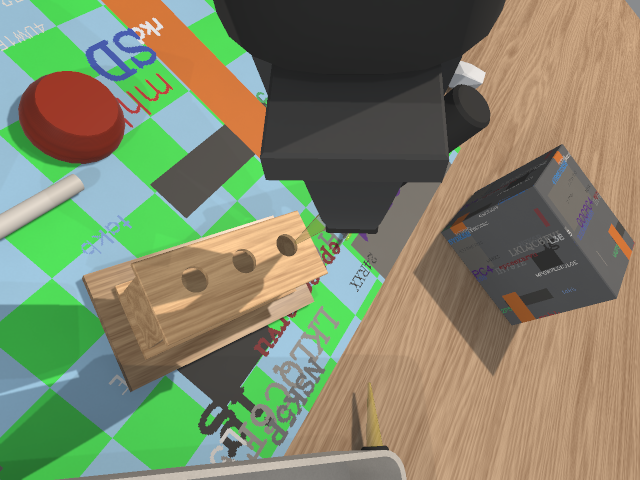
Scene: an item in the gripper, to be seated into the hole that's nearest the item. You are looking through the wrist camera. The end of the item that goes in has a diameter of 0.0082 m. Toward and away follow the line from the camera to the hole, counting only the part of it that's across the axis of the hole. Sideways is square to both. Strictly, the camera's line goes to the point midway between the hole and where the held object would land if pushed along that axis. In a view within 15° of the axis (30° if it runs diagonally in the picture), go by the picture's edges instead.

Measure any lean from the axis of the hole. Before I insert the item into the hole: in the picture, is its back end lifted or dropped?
Lifted
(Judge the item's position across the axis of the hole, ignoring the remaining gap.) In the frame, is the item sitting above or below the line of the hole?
Below
